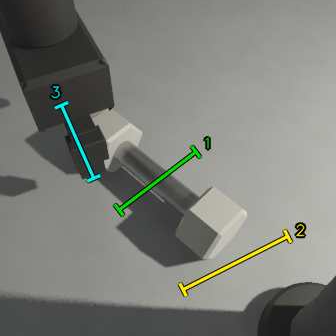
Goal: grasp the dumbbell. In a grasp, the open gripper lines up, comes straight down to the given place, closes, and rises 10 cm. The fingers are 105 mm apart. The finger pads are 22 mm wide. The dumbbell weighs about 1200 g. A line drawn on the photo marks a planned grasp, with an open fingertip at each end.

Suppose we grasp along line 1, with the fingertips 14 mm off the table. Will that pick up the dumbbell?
Yes
